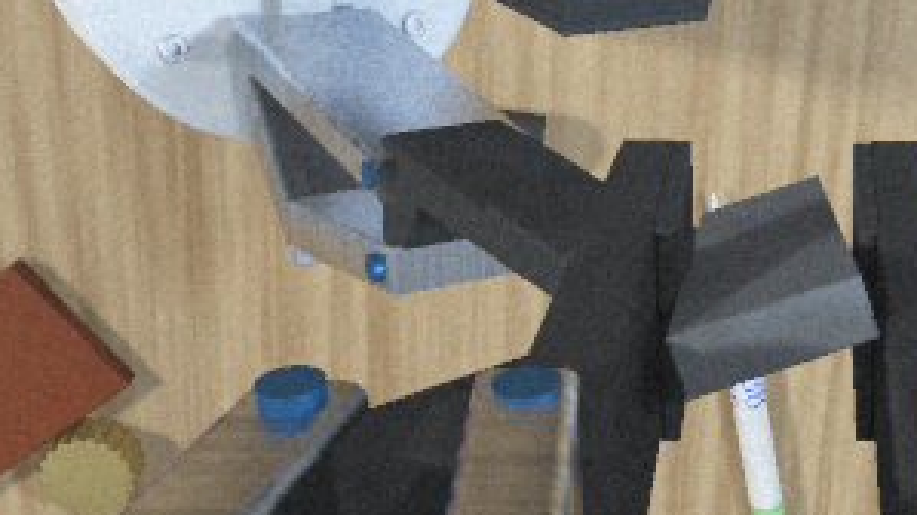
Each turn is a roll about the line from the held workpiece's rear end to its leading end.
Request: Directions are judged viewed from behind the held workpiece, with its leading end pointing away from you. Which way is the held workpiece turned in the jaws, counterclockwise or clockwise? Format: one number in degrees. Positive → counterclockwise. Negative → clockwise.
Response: +18
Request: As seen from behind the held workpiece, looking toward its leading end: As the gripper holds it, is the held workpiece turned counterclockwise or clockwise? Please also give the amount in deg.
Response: counterclockwise, 18°
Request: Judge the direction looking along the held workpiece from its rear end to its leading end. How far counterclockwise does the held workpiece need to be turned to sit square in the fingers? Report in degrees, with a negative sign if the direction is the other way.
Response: -18
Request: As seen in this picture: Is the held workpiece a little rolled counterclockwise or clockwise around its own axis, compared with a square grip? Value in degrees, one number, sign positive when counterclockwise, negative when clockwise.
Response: +18
